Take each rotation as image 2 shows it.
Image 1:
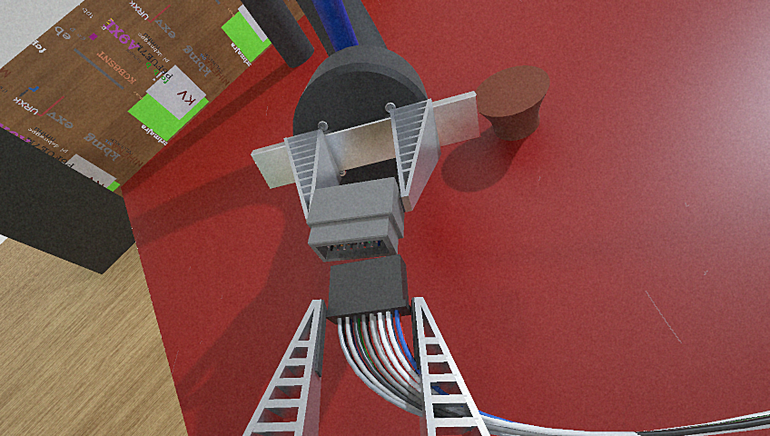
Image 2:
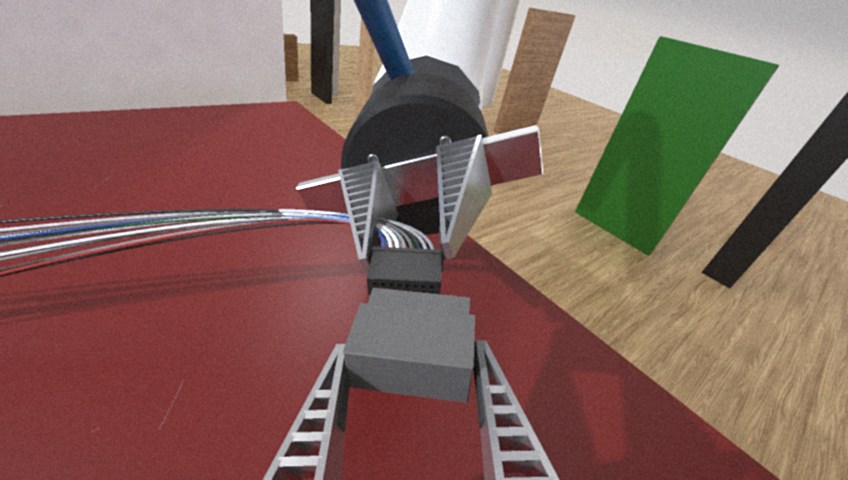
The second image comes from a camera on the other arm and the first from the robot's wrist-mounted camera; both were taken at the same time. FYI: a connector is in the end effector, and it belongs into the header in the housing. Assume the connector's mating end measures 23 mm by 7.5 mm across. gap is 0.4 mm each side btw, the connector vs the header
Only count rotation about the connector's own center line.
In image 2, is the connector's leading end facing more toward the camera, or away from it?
Toward
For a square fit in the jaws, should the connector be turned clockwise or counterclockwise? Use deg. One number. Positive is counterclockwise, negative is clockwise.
16.8
